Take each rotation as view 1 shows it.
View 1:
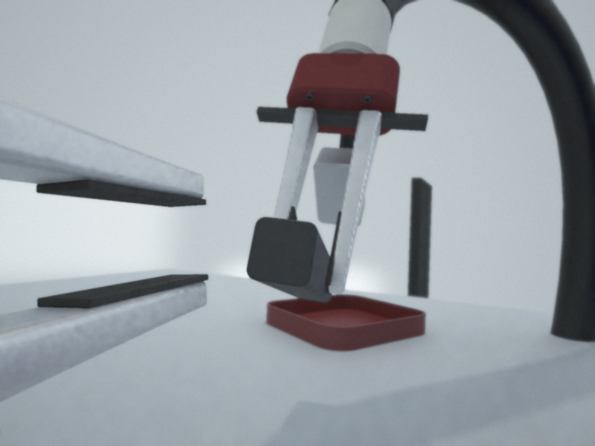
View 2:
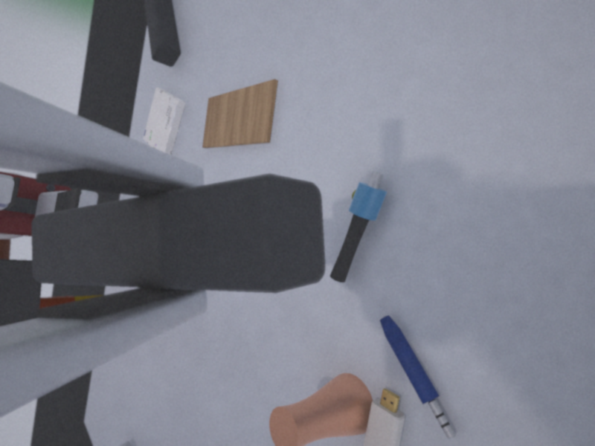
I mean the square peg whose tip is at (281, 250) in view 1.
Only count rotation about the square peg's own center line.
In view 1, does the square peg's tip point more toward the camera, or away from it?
Toward
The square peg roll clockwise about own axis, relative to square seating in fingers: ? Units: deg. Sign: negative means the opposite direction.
0
